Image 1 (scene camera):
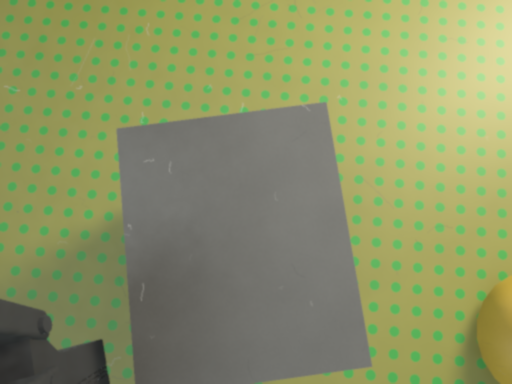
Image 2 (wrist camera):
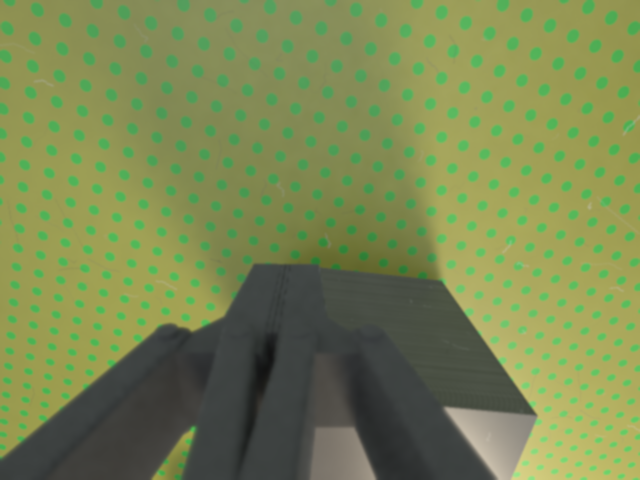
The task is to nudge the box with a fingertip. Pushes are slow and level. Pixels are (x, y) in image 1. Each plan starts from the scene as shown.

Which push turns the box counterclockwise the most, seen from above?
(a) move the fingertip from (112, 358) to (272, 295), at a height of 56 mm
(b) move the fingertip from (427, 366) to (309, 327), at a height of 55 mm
(a)

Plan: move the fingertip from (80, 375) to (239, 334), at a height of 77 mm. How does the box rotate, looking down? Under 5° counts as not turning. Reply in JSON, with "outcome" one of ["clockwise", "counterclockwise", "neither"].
{"outcome": "counterclockwise"}

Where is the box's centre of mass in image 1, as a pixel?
(242, 246)

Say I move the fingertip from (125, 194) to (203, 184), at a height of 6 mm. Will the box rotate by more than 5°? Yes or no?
Yes
